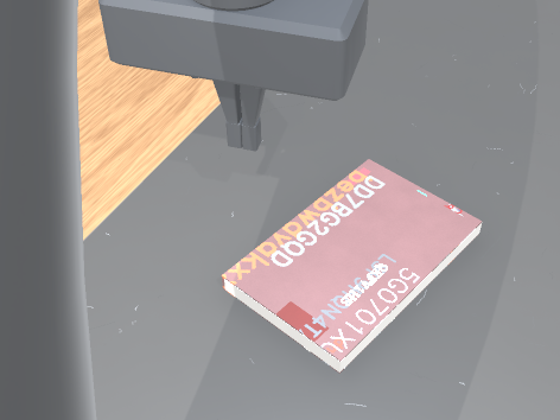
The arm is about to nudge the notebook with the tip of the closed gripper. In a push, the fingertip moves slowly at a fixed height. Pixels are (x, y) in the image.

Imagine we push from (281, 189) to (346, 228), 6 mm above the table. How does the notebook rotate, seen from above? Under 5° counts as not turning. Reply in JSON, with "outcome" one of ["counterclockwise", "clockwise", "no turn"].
{"outcome": "clockwise"}

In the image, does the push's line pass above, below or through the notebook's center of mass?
Above it

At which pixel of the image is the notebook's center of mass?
(355, 254)
